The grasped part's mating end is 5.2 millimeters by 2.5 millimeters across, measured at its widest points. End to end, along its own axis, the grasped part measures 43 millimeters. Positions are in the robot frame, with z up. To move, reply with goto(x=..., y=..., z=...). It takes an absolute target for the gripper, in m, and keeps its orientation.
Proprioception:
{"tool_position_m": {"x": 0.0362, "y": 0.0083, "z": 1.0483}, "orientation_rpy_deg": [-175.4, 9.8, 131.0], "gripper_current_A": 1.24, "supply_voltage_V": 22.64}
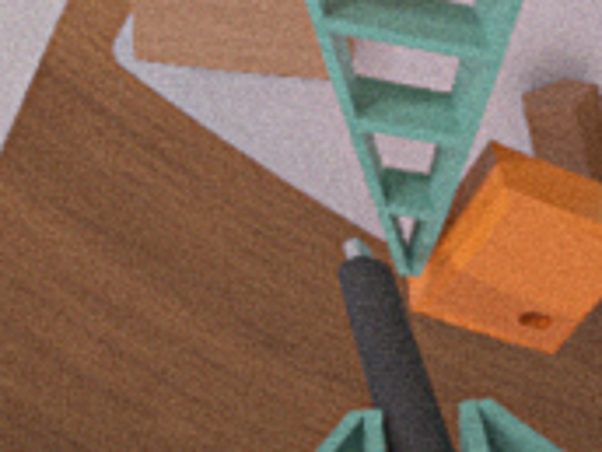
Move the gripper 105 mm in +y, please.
goto(x=0.0362, y=0.1133, z=1.0483)
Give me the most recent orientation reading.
[-175.4, 9.8, 131.0]
